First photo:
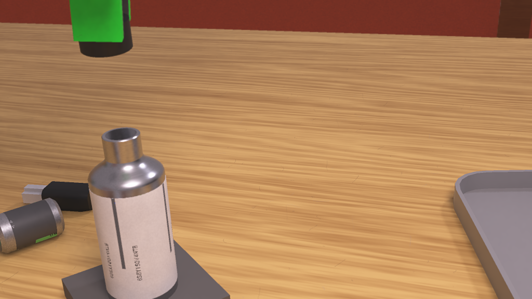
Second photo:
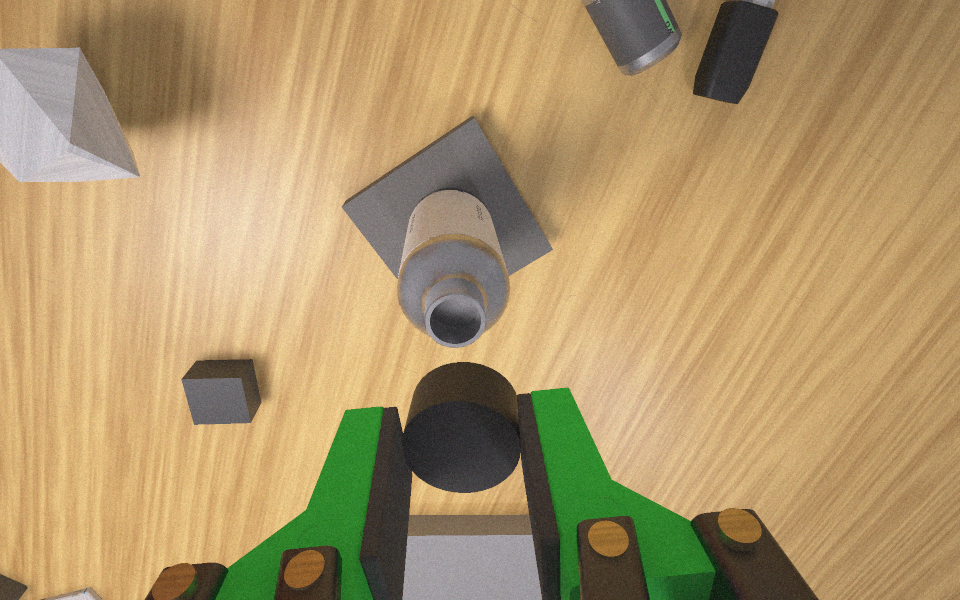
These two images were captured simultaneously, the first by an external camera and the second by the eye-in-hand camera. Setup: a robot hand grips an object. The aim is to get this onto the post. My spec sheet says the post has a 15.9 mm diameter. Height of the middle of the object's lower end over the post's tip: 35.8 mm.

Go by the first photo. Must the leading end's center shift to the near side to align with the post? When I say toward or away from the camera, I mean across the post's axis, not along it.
Yes
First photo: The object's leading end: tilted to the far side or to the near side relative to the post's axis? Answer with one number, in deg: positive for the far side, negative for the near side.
6.1
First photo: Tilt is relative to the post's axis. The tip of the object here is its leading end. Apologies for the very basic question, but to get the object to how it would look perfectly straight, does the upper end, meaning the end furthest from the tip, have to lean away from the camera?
Yes
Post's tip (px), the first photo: (120, 134)
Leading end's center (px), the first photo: (106, 48)
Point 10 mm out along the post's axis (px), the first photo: (117, 111)
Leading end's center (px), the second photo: (465, 405)
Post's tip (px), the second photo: (455, 321)
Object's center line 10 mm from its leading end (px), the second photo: (461, 442)
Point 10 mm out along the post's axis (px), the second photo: (456, 341)
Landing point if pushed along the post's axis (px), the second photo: (459, 318)
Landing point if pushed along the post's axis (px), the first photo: (119, 133)
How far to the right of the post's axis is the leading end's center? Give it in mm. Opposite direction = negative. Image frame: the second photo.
1
